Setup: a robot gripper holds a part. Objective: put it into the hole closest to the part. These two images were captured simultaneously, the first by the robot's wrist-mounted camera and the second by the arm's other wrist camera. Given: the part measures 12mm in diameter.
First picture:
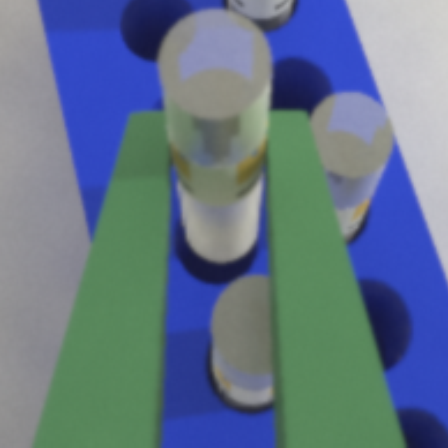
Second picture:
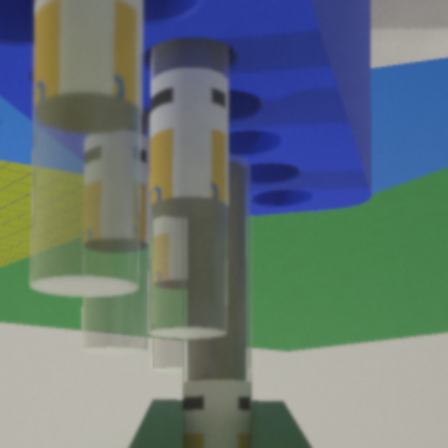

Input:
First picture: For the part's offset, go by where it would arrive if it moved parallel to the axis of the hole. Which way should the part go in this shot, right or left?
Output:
It should go left.
